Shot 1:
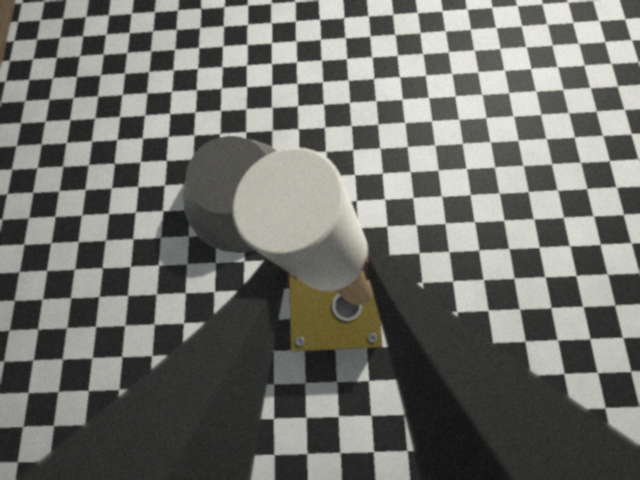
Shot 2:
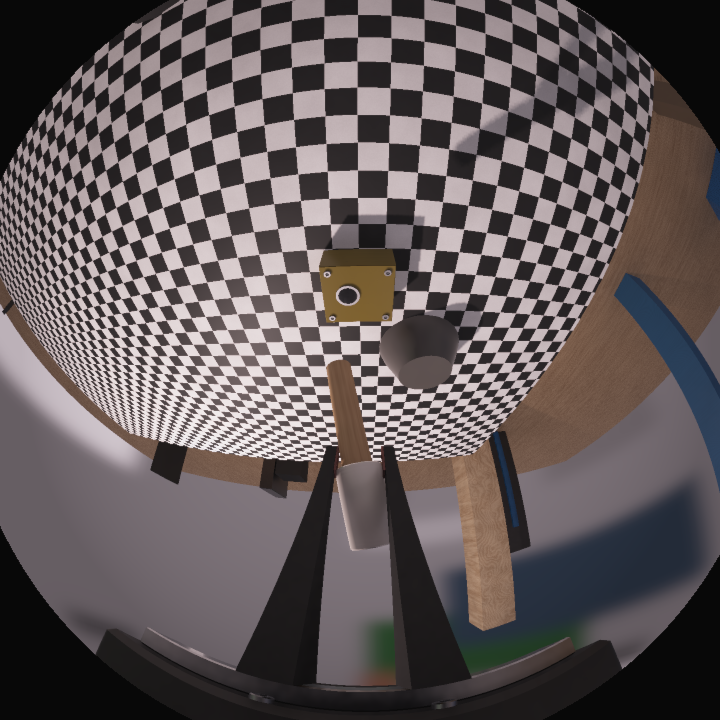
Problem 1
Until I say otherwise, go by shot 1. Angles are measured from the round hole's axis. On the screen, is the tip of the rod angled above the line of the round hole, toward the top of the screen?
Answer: No
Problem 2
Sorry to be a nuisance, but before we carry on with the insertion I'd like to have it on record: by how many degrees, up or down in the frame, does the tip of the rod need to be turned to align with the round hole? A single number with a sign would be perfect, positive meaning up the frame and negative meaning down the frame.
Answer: +3°
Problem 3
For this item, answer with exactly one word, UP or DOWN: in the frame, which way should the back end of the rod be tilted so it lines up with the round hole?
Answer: DOWN
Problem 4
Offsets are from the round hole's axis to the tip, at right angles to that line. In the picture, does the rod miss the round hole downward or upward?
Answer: It misses upward in the picture.
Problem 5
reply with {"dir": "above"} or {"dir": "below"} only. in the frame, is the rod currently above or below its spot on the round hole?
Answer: {"dir": "above"}
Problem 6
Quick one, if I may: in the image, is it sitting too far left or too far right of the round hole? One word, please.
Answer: right
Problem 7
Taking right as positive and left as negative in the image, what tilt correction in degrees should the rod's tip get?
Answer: -11°
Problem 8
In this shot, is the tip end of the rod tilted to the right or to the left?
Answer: It's tilted to the right.
